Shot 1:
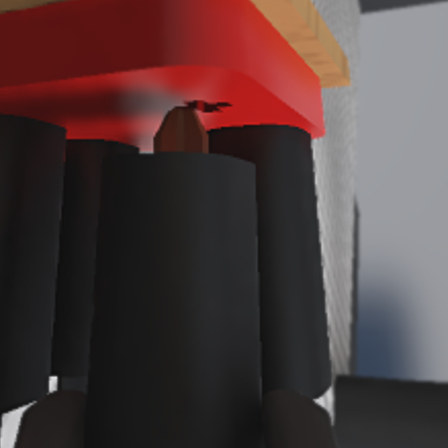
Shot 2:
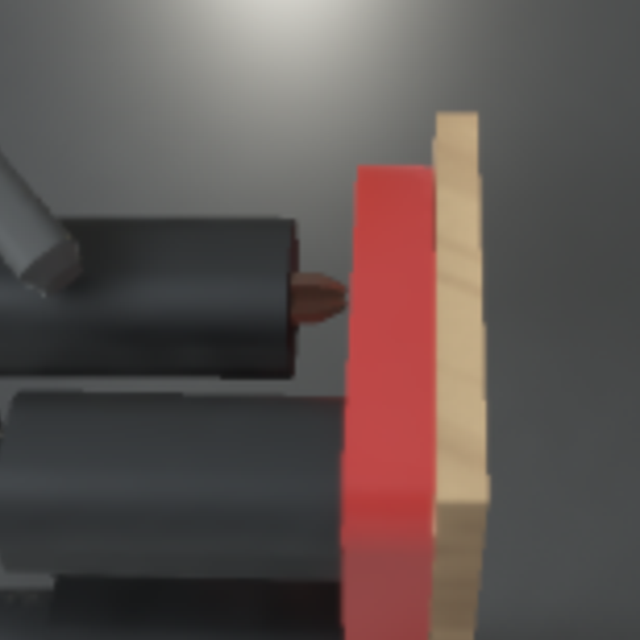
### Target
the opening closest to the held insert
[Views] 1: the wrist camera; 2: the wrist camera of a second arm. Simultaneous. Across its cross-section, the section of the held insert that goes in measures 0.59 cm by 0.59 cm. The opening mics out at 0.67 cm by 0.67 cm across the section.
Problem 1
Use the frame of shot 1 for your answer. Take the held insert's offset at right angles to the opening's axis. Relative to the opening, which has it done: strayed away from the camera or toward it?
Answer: toward
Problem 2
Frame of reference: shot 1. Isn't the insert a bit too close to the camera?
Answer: Yes
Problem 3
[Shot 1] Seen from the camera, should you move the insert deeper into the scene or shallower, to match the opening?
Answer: Deeper
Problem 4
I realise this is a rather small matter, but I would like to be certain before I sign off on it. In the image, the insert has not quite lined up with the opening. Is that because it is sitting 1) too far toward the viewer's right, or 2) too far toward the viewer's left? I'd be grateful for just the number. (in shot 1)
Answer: 2
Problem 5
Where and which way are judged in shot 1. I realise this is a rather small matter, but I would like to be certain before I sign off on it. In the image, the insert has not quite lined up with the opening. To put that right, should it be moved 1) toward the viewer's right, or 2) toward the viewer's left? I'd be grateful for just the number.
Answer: 1
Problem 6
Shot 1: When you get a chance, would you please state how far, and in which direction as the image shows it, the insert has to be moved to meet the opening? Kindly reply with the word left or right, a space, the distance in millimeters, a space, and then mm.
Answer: right 2 mm
